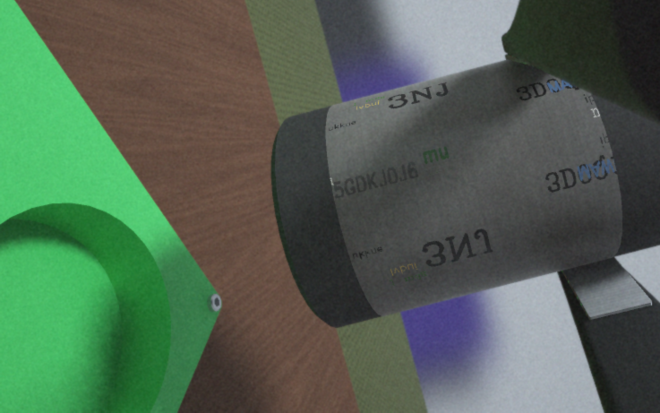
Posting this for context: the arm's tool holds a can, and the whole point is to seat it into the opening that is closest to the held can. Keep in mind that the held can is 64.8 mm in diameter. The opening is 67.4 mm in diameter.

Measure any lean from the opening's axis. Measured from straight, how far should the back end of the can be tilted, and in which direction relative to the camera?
3°, toward the camera
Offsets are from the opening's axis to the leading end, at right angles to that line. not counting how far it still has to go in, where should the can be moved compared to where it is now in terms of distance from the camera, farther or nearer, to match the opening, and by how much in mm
nearer, 24.9 mm
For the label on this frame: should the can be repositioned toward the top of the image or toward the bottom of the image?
Bottom
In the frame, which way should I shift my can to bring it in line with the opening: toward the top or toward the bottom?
bottom
